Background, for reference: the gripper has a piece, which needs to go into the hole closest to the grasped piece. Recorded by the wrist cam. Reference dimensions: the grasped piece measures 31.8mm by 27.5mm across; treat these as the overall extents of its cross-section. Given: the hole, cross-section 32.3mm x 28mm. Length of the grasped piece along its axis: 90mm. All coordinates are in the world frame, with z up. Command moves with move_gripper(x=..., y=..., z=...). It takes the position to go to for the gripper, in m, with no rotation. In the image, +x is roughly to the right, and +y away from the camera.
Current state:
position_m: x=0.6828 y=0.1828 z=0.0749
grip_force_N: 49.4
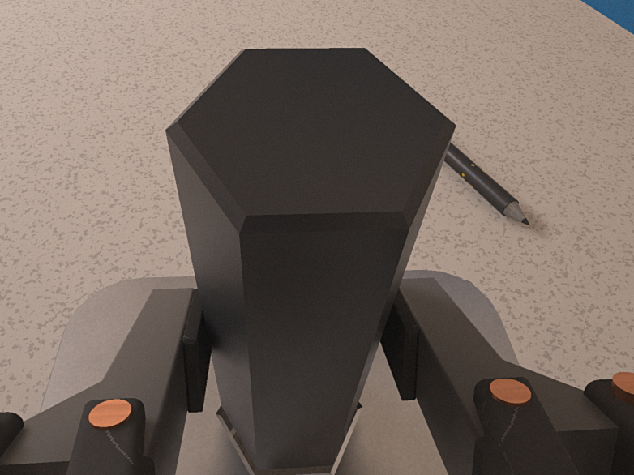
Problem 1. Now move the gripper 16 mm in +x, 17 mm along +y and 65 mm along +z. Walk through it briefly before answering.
Now at x=0.6828 y=0.1828 z=0.0749
Move by x=0.0160 y=0.0170 z=0.0650
x: 0.6828 + 0.0160 = 0.6988
y: 0.1828 + 0.0170 = 0.1998
z: 0.0749 + 0.0650 = 0.1399
Answer: move_gripper(x=0.6988, y=0.1998, z=0.1399)
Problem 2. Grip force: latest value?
49.4 N
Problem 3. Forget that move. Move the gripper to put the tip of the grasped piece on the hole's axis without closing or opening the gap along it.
move_gripper(x=0.6826, y=0.1828, z=0.0749)
